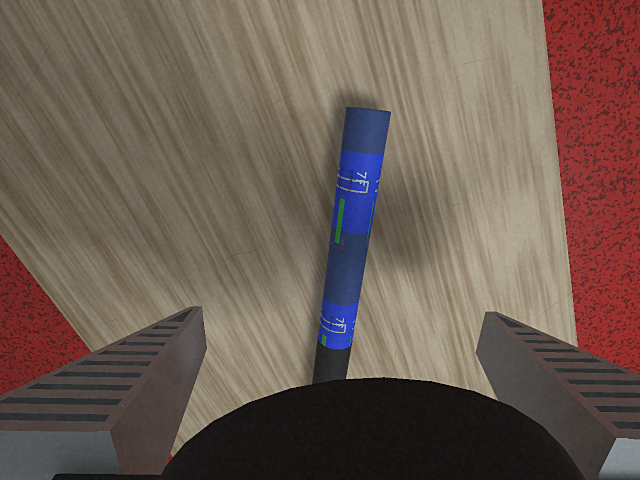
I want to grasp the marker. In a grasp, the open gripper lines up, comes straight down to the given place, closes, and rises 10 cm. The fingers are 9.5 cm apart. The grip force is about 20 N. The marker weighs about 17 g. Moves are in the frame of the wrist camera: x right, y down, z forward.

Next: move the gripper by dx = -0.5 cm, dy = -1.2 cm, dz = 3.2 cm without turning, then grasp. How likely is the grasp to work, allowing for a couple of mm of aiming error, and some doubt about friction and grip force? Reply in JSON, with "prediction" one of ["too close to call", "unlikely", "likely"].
{"prediction": "likely"}

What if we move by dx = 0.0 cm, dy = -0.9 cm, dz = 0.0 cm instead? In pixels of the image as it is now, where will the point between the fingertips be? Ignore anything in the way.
(343, 305)

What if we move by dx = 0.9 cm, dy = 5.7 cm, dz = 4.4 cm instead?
(355, 427)

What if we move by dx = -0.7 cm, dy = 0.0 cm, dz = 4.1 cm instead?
(323, 307)

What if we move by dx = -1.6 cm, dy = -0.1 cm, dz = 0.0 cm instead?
(296, 326)

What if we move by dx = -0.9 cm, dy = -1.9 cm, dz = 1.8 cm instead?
(316, 269)

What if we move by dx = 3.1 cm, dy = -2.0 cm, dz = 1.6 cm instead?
(419, 268)

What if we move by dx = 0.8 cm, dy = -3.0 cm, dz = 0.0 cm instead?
(366, 242)
